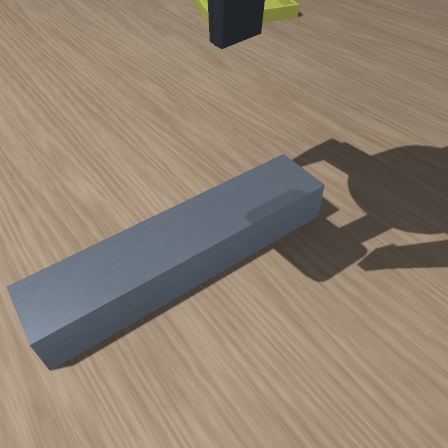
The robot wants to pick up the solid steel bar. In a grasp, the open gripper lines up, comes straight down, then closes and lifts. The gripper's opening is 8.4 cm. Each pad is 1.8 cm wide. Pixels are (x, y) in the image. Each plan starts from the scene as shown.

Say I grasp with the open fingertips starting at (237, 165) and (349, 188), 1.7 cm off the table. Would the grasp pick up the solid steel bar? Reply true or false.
false

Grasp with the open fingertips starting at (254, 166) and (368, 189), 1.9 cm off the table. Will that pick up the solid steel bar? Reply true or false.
false

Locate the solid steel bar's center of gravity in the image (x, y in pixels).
(183, 246)
